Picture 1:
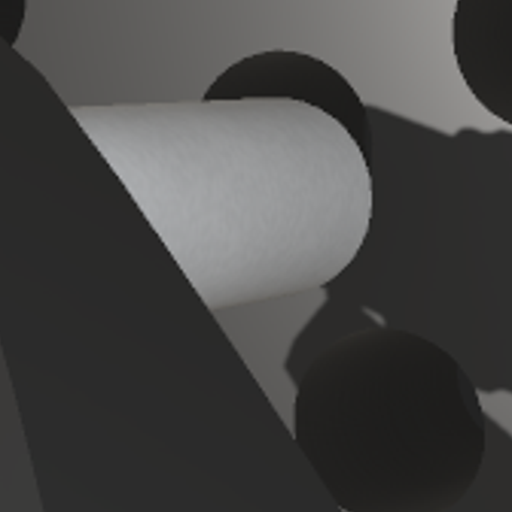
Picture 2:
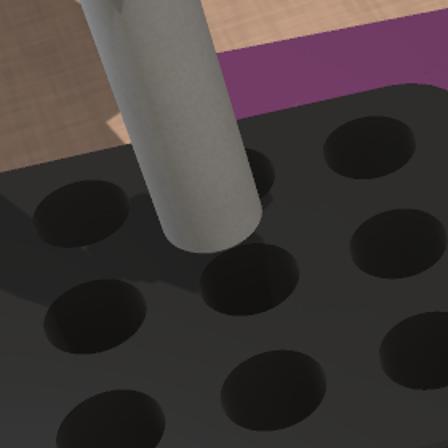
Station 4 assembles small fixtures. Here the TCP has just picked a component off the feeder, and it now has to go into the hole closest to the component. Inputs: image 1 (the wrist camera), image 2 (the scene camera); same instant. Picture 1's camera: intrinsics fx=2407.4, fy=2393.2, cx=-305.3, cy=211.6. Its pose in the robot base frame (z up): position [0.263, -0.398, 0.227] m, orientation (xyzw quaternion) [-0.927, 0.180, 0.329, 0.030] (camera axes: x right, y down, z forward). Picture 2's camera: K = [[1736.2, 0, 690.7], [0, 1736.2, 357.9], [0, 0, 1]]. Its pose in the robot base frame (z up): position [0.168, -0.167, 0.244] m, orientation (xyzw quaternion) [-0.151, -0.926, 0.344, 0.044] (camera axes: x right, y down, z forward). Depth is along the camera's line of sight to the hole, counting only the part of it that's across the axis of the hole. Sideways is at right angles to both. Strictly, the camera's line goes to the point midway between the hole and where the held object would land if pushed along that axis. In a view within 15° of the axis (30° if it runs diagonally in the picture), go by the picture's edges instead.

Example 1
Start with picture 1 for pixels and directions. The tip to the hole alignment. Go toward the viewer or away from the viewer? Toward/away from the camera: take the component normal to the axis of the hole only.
Away

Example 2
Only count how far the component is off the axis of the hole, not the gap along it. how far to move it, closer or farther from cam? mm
farther, 4 mm

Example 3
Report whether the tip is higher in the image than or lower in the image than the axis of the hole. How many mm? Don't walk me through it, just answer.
Lower, 4 mm
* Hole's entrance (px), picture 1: (279, 147)
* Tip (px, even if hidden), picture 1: (281, 196)
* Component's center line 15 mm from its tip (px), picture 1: (194, 206)
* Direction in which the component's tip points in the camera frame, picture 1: [0.62, -0.06, 0.78]
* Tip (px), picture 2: (213, 221)
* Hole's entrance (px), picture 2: (249, 279)
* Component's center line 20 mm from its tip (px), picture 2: (183, 128)
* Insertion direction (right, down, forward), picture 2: [0.02, 0.65, 0.76]
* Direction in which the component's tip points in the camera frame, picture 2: [0.02, 0.65, 0.76]
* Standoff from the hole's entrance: 9 mm
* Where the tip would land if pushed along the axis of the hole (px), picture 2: (227, 262)
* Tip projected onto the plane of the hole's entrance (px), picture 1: (330, 189)
